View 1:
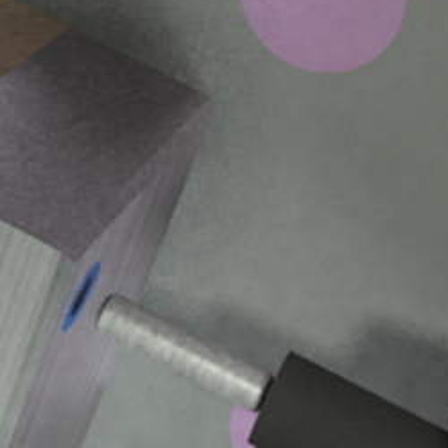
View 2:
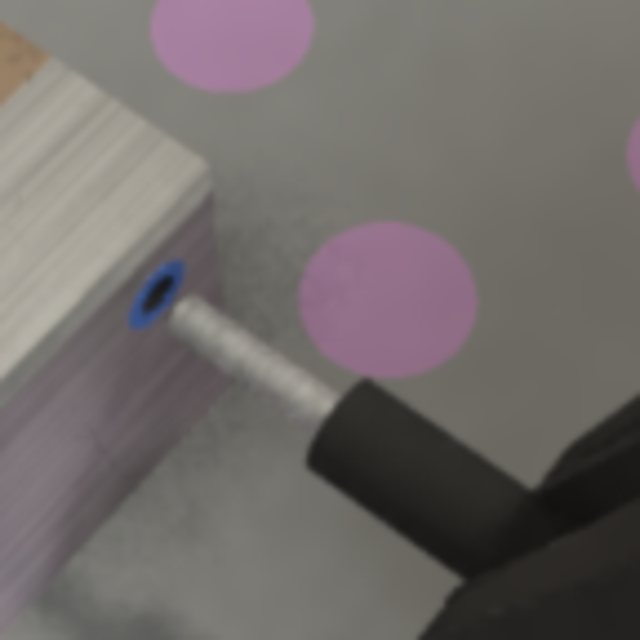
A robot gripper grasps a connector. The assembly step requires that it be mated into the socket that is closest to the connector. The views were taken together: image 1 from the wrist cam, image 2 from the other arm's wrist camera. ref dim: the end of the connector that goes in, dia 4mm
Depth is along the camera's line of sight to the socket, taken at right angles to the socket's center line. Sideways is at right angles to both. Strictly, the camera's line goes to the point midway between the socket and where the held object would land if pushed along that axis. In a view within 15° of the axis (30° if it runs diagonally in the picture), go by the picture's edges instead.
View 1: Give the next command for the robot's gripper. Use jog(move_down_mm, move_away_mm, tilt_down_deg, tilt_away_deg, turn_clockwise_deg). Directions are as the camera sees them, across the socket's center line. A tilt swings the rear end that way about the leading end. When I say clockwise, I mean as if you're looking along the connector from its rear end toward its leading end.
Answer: jog(-0.1, 0.0, 1, 1, 0)
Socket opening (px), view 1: (81,296)
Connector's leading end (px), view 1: (101,309)
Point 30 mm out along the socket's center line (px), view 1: (361,447)
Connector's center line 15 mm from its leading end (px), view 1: (240,381)
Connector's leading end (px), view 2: (176,309)
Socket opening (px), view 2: (156,294)
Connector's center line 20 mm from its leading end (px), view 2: (357,437)
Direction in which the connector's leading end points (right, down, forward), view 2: [-0.78, -0.52, 0.36]
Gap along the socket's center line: 2.3 mm
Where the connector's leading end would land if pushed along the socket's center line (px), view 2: (156,295)
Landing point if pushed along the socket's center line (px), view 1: (80,297)
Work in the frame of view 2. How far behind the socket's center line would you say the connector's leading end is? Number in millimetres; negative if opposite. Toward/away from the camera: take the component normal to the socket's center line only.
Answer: -0.1
